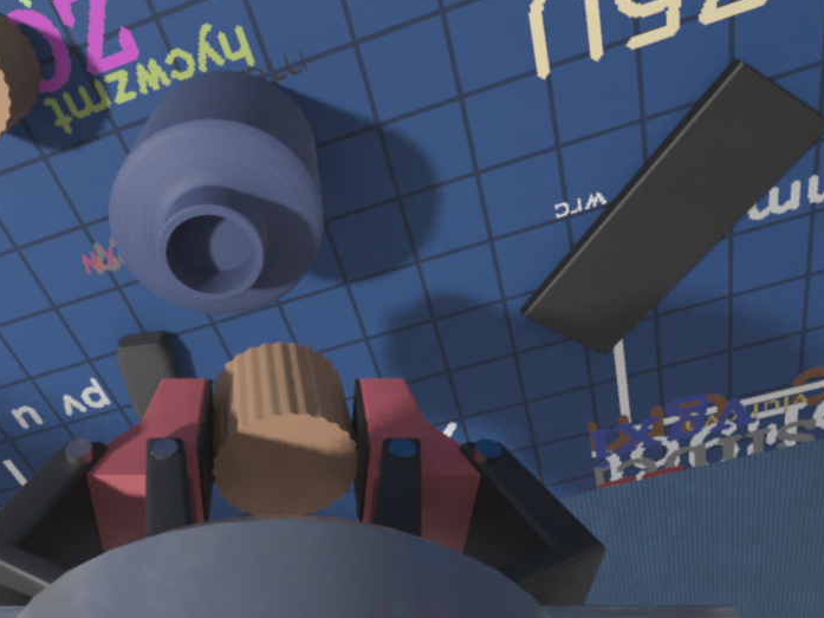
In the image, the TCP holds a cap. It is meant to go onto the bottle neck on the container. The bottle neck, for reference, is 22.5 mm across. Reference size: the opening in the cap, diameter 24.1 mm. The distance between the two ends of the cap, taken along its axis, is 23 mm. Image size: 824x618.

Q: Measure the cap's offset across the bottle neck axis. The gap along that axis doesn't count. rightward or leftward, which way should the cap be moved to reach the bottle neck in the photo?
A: leftward
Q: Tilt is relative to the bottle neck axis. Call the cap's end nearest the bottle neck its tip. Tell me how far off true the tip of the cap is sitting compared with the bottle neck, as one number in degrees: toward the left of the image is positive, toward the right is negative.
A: 5°
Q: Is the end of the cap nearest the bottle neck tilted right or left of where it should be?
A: left
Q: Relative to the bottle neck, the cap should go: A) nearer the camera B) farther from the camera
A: A
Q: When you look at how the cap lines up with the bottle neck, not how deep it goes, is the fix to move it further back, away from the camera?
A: No
